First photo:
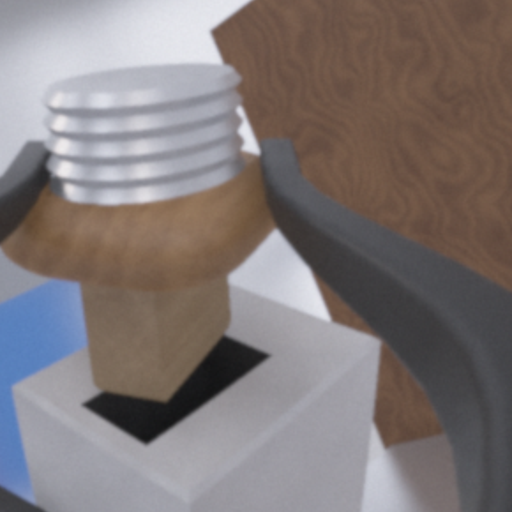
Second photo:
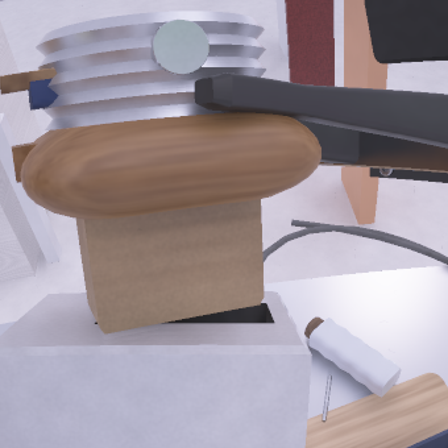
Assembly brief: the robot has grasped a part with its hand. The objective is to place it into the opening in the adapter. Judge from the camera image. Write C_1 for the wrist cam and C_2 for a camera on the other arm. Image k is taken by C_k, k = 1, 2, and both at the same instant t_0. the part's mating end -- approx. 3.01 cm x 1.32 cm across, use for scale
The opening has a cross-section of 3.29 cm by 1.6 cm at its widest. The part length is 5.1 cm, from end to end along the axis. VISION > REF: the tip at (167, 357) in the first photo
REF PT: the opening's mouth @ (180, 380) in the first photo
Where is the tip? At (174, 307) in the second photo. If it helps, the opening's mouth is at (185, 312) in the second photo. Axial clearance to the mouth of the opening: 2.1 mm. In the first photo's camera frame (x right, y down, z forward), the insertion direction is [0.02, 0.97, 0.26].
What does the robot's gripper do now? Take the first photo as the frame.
Swing the part's back end 2° to the right and 7° toward the viewer, pivoting on its tip. Twist it 19° clockwise, as seen from its back end. Move the part 0.002 m to the right and 0.004 m toward the viewer. Then guide it straight in.
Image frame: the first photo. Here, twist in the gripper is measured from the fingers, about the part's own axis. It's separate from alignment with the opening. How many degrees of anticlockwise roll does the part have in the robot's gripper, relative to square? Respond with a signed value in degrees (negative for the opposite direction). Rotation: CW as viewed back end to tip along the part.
-21
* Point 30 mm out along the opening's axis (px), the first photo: (172, 229)
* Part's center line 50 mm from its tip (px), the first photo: (142, 81)
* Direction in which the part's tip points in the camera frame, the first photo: [0.07, 0.99, 0.13]
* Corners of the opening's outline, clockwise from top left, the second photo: (108, 304), (266, 303), (275, 323), (93, 324)
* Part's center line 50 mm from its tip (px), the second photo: (151, 30)
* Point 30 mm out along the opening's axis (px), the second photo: (184, 155)
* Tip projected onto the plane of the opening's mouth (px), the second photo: (174, 318)
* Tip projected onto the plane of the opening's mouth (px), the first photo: (168, 366)
